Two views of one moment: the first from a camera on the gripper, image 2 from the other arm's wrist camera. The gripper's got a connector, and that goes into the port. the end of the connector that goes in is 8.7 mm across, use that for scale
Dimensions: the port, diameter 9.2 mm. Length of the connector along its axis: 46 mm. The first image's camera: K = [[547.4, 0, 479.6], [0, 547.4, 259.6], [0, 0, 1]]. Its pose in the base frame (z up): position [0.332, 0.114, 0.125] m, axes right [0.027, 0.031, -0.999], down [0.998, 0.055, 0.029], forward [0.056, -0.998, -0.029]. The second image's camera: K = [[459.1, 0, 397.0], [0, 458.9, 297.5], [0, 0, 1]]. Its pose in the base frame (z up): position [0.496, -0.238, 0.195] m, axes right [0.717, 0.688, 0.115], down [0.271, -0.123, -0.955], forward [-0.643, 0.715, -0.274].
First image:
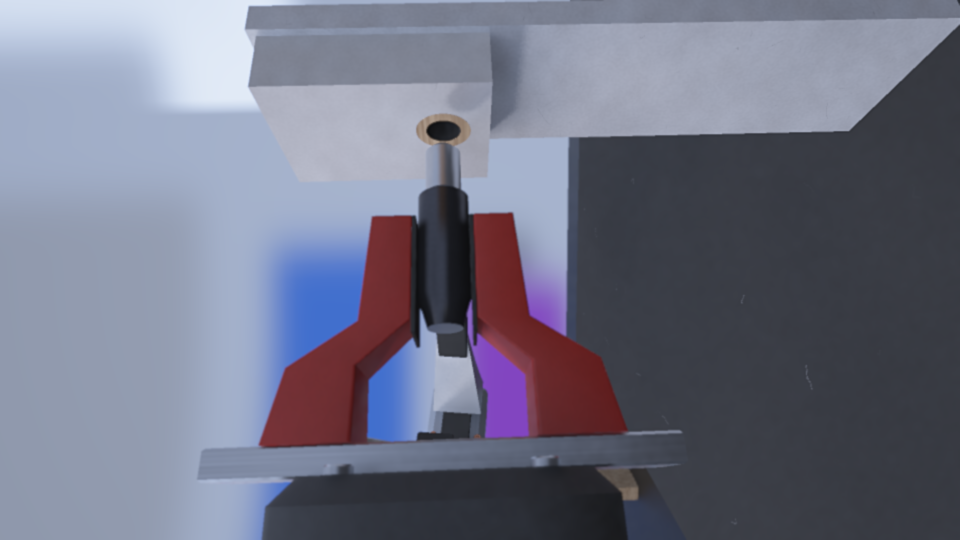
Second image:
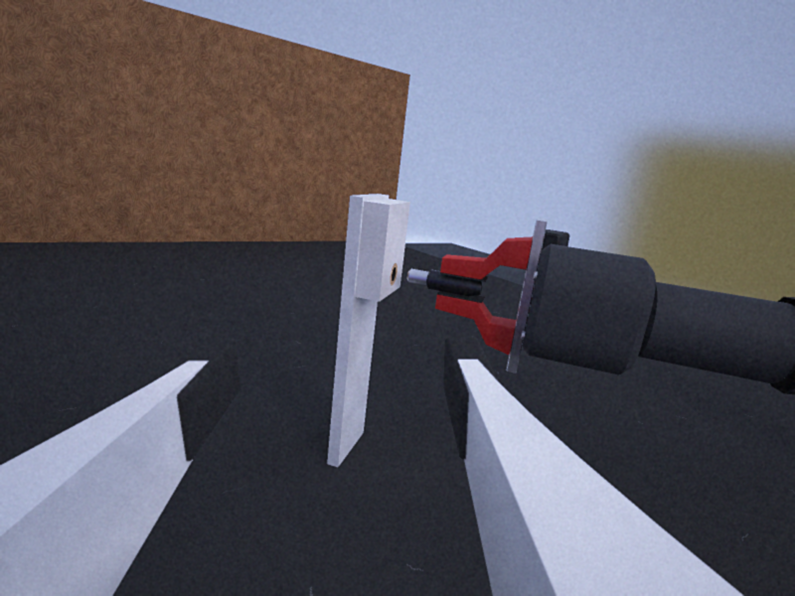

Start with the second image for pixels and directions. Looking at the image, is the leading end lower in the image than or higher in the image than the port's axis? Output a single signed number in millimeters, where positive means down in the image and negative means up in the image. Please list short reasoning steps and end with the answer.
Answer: Leading end at (408, 275), port at (393, 274)
Gap along the axis ≈ 8.5 mm
Pushed straight in, it lands at (395, 272)
Its miss has a component of 1.6 px up in the image
Scale that way ≈ 1.59 px/mm
Offset = 1.6 / 1.59 = 1.0 mm
So: -1.0
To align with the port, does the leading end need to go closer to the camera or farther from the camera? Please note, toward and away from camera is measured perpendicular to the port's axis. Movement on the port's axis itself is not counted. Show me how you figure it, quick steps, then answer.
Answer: The second image: leading end at (408, 275), port at (393, 274)
The first image: leading end at (442, 149), port at (443, 131)
Let g be the gap along the axis, d the offset away from the second image's camera, and s the offset downward in the second image
s ≈ -1.0 mm
In the second image it looks 9.3 mm out along the axis: 0.96 g + 0.28 d = 9.3
In the first image it looks 4.5 mm out along the axis: 0.8 g - 0.58 d + 0.12 s = 4.5
Solving: g = 8.6 mm, d = 3.8 mm
So: Closer
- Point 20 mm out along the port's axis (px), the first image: (444, 197)
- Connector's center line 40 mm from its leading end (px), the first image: (444, 301)
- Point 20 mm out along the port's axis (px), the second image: (424, 279)
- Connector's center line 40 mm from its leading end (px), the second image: (471, 286)
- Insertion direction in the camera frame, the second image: [-0.95, -0.19, 0.26]
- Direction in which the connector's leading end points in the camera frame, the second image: [-0.95, -0.19, 0.26]
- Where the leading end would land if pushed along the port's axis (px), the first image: (442, 121)
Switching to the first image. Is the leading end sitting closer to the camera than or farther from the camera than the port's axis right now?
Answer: Closer
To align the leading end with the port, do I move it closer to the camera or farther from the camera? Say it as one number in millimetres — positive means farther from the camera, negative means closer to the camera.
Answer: 4.0
